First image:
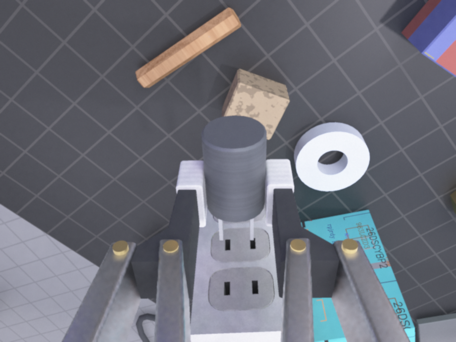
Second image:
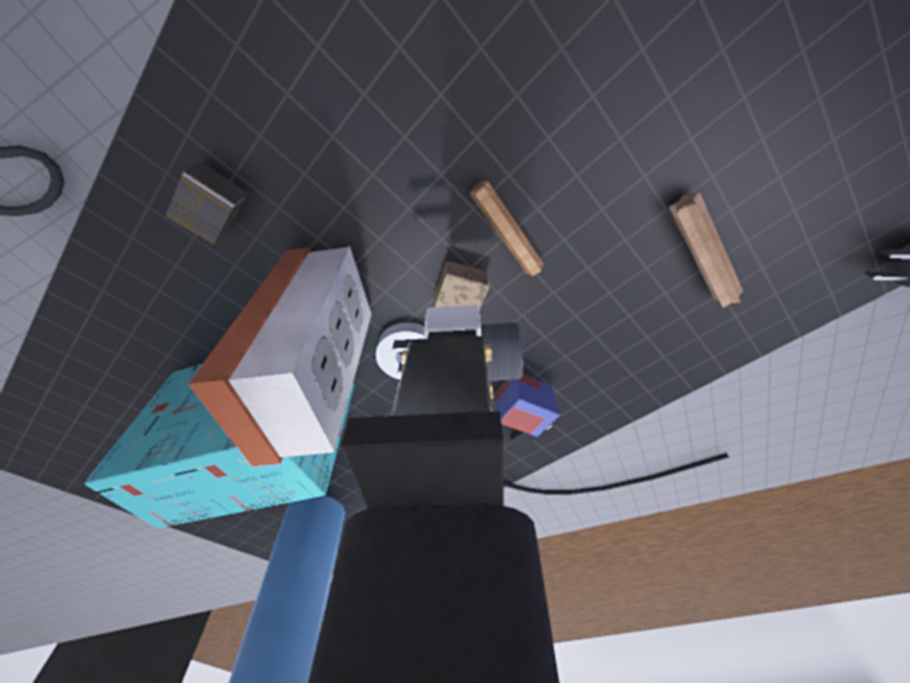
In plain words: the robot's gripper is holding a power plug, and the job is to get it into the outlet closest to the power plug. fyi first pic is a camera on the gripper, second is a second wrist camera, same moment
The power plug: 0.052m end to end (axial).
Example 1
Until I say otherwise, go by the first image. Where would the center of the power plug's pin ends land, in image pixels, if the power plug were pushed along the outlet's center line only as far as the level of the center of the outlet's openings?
(240,277)
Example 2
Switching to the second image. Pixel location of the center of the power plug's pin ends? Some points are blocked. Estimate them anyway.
(395,357)
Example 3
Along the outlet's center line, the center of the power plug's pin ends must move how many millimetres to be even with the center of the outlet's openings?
28 mm
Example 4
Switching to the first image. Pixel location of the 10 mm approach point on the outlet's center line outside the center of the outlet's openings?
(239,273)
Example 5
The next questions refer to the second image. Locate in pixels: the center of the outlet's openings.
(329,373)
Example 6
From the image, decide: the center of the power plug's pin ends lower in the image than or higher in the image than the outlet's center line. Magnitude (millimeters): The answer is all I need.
Higher, 4 mm
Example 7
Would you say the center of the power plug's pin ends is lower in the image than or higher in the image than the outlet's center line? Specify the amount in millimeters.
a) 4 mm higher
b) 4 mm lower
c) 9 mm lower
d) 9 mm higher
a
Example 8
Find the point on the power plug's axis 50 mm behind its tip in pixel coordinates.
(514,350)
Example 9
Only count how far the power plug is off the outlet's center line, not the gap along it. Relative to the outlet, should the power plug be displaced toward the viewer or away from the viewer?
Toward the viewer
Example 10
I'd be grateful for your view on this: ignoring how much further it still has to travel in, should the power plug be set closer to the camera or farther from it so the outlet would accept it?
closer
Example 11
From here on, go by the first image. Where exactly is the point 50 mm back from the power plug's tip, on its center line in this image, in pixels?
(234,136)
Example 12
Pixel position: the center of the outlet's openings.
(241,287)
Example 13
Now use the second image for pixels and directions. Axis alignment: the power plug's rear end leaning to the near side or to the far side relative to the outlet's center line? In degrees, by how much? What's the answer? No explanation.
Far side, 1 deg
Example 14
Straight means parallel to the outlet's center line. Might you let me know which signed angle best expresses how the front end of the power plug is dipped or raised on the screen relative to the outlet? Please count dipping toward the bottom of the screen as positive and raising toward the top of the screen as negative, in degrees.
-3°
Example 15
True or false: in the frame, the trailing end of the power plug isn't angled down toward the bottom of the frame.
False
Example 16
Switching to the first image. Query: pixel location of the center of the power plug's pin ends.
(236,235)
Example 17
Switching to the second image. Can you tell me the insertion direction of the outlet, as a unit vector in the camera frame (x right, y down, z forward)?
[-0.99, 0.11, 0.08]
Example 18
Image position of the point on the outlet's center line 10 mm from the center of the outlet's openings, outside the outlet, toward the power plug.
(352,371)
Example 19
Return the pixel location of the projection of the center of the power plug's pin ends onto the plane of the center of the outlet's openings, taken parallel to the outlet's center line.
(332,364)
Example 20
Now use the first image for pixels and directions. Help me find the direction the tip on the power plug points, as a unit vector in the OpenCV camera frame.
[0.03, 0.79, 0.61]
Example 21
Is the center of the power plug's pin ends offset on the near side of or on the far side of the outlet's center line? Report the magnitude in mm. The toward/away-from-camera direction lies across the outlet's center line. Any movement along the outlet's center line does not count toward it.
Far side, 6 mm
